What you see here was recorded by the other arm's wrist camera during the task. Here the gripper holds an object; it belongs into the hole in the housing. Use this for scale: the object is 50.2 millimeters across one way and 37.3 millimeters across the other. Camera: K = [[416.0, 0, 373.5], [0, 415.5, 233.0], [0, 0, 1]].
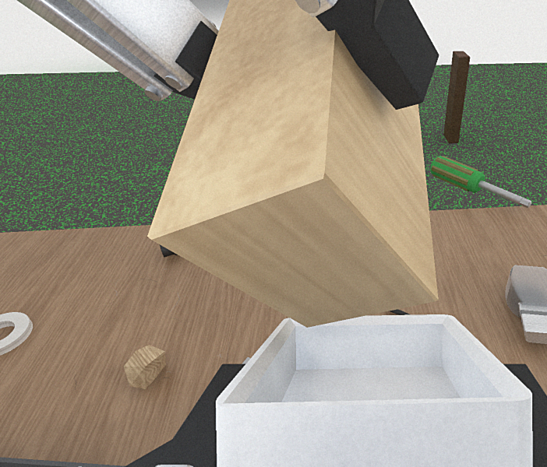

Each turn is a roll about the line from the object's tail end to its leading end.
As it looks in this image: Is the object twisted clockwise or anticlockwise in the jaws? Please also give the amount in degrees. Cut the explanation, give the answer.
11° clockwise

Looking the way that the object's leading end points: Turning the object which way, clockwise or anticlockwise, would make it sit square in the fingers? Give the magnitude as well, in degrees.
11° clockwise
